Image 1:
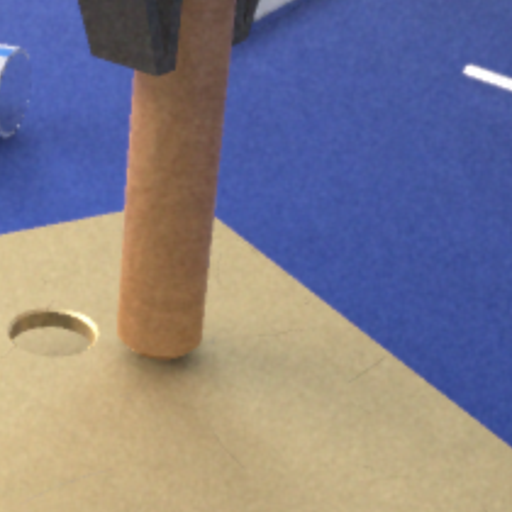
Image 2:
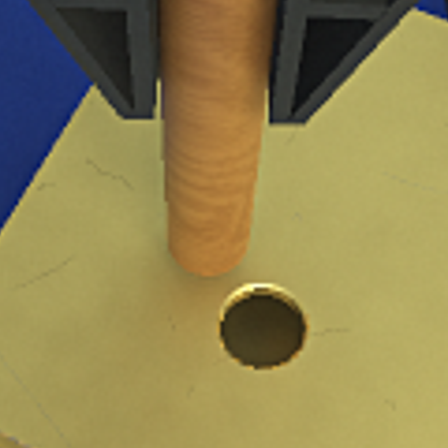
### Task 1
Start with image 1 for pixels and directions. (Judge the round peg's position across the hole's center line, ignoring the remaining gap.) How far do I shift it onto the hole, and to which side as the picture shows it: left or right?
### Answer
15 mm to the left
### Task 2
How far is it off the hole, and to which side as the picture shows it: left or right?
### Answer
15 mm to the right
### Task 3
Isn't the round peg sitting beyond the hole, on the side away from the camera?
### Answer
No
